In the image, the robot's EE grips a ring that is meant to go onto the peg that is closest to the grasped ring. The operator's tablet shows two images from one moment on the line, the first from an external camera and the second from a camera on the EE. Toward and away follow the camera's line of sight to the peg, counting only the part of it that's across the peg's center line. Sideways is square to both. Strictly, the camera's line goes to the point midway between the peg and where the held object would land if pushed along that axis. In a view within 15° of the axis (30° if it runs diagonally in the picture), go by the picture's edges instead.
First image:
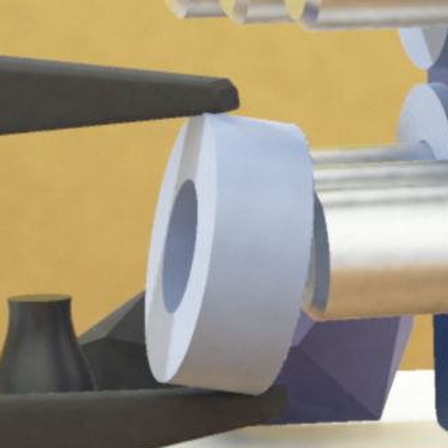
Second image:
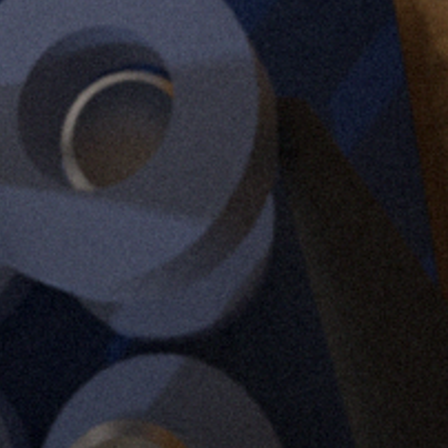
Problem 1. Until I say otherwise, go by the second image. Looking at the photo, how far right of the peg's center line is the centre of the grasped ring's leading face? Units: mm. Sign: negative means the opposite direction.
+0.1

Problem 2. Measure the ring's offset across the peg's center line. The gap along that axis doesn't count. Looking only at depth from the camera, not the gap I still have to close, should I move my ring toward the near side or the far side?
Toward the far side.

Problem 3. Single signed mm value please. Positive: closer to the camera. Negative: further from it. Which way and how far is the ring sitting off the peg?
1.3

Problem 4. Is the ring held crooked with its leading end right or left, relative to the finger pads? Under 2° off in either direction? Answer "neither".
Right

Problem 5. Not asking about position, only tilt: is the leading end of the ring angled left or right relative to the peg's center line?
Right
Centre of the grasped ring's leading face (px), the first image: [274, 259]
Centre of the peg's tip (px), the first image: [301, 255]
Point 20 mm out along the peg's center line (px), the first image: [185, 261]
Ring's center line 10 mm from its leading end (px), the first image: [217, 251]
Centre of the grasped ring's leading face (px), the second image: [129, 136]
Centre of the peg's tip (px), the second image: [129, 136]
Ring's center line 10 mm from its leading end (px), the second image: [108, 117]
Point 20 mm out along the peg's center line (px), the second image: [112, 95]
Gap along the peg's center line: 4.4 mm
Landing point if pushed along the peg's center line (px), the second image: [133, 144]
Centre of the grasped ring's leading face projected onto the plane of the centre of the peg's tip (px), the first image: [299, 258]

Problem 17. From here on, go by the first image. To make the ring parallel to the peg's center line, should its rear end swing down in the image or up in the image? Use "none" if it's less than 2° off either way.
Down

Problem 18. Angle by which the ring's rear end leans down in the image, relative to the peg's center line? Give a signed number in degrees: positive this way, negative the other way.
-11
